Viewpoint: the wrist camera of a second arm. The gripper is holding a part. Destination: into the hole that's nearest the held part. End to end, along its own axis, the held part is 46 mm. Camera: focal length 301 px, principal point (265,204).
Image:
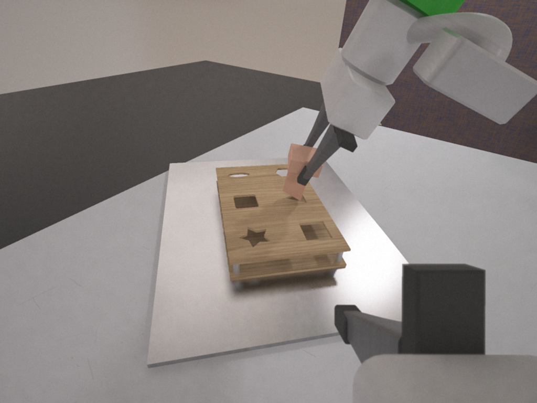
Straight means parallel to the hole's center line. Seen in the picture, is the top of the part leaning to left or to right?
right
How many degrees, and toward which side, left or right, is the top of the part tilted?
8 degrees, right
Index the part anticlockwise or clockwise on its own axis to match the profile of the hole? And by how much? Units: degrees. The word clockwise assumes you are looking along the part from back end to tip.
anticlockwise, 15°
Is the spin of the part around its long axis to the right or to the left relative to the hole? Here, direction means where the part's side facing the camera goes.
left
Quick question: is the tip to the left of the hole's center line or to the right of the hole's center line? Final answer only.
left
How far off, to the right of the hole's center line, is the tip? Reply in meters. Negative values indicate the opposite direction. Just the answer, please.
-0.0037
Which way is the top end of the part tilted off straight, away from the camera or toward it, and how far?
Toward the camera, 5 degrees
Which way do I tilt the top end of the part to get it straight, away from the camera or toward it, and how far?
Away from the camera, 5 degrees
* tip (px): (294,193)
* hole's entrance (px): (297,197)
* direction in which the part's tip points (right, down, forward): [-0.17, 0.74, 0.65]
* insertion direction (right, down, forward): [-0.05, 0.82, 0.57]
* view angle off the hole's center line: 57°
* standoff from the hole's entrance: 0.0050 m
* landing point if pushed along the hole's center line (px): (293,197)
